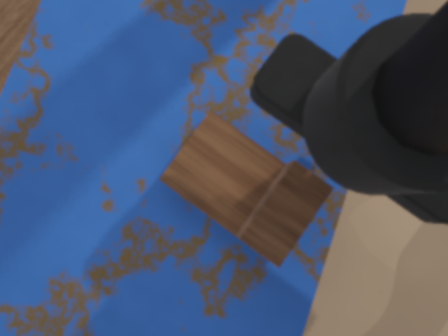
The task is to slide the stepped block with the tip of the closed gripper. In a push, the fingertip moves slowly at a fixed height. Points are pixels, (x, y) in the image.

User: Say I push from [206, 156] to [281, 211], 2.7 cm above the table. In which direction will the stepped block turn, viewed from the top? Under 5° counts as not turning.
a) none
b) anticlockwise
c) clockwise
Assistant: a
